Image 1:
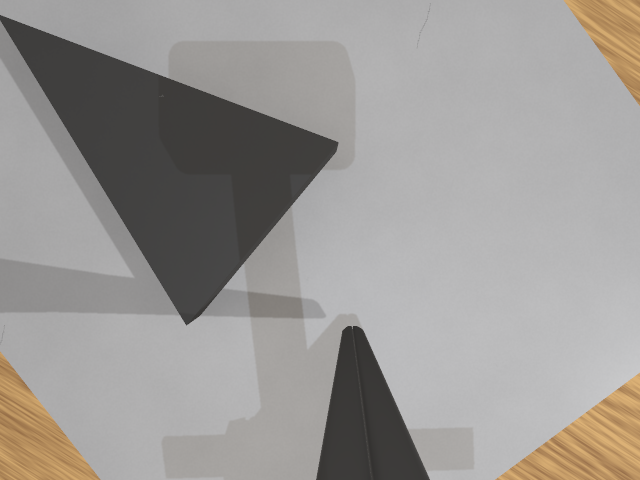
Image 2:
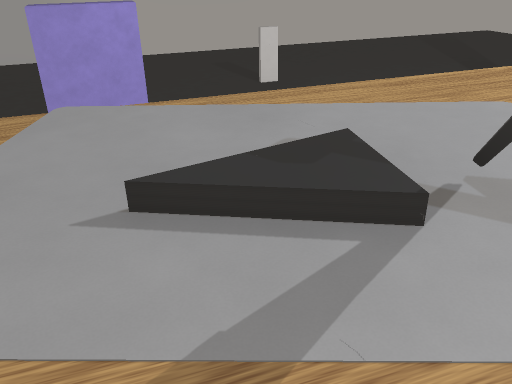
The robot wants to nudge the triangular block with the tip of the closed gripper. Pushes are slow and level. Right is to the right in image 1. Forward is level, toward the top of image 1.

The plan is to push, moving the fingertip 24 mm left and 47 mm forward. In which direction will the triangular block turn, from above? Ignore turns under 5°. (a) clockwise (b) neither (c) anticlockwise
c

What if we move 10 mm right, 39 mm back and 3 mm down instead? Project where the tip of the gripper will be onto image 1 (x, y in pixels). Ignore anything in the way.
(381, 447)

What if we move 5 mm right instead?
(367, 330)

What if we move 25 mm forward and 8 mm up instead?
(354, 253)

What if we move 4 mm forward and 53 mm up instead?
(381, 389)
